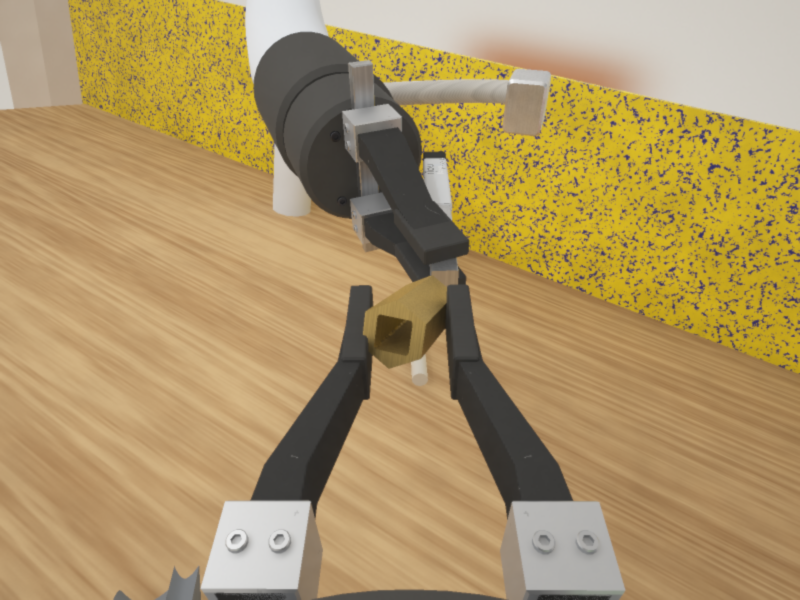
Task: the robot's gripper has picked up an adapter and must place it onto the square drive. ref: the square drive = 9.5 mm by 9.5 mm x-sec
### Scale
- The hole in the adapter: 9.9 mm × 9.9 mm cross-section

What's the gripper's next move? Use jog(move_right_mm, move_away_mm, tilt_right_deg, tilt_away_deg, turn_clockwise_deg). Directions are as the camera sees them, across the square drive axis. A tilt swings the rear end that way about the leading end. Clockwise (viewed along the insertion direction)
jog(6.0, 0.5, 14, 29, -4)
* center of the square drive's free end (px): (444,281)
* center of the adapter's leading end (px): (428,302)
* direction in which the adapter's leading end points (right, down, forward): [0.29, -0.21, 0.93]
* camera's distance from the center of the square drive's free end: 18.4 cm
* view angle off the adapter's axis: 18.7°
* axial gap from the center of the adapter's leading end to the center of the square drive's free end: 1.16 cm
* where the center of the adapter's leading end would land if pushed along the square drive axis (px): (427,281)
